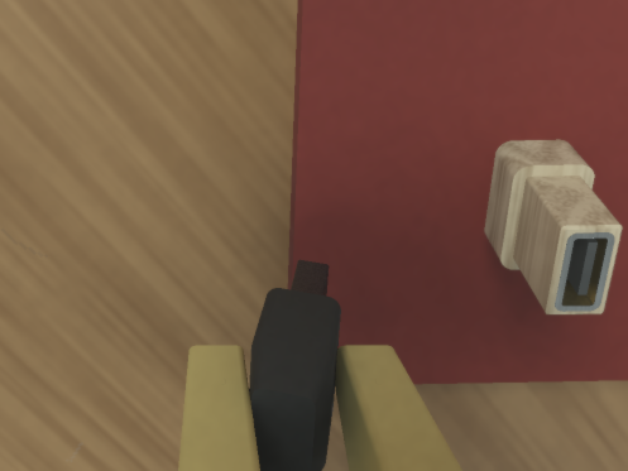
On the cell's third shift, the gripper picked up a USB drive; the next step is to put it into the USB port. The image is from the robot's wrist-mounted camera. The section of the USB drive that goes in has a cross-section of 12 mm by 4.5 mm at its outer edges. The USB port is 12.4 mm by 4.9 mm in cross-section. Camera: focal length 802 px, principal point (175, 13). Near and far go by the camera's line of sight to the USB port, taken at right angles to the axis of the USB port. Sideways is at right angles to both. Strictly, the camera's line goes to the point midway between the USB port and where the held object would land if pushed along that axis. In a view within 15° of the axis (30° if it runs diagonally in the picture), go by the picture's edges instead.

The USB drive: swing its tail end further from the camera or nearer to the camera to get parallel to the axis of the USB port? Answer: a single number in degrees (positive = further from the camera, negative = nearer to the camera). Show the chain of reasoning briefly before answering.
Tip at (311, 297)
20 mm back along its center line: (292, 387)
If it were straight, that would be at (336, 410)
The difference has a component of 30.2 px nearer to the camera
At about 6.22 px/mm, that's 30.2 / 6.22 = 4.9 mm
Its tail end leans asin(4.9 / 20) = 14° that way, so its tip points further from the camera
So: 14
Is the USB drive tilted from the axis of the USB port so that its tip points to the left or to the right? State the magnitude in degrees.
11° right
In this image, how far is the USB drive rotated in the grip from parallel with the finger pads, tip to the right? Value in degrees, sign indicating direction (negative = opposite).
16
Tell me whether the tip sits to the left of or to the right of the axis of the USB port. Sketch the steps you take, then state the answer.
Tip at (311, 297), USB port at (584, 272)
Gap along the axis ≈ 1.5 mm
Pushed straight in, it lands at (309, 290)
Its miss has a component of 257.9 px to the left
Scale that way ≈ 6.86 px/mm
Offset = 257.9 / 6.86 = 37.6 mm
So: left
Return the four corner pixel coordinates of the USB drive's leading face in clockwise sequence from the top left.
(298, 258), (329, 263), (323, 335), (293, 330)
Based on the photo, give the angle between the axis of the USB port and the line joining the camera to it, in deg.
46
